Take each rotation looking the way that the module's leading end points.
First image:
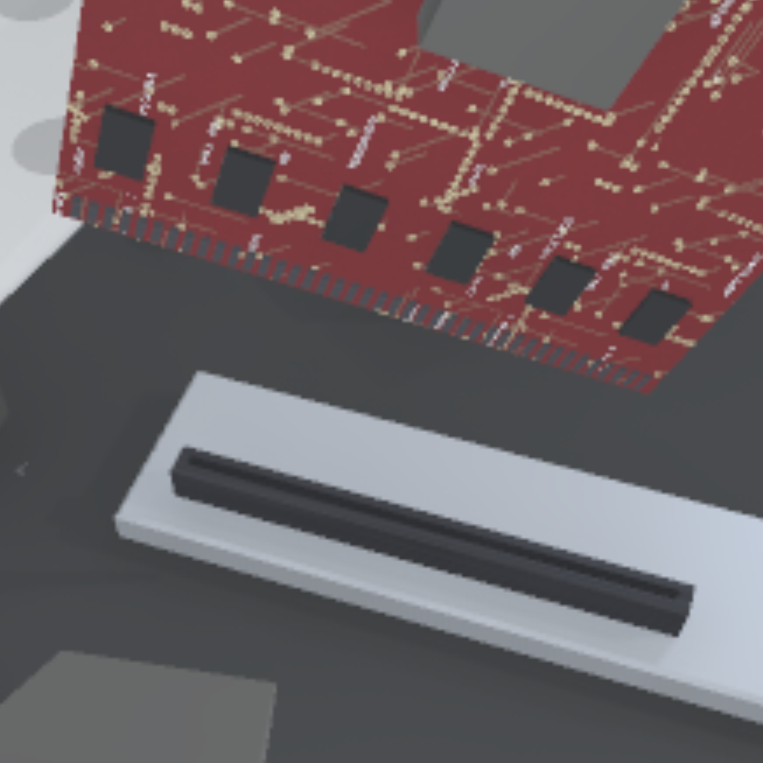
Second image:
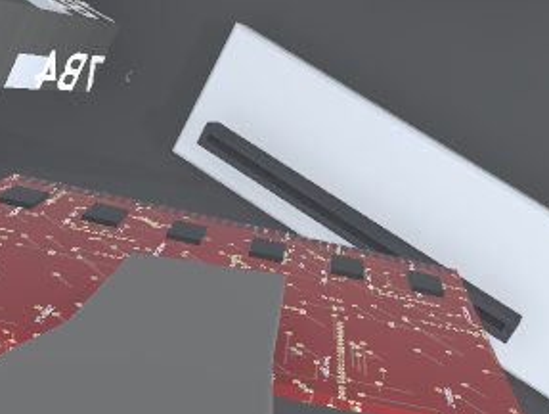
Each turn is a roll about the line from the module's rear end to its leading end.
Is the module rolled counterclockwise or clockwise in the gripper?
Clockwise

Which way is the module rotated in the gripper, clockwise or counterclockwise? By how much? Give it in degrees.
4° clockwise
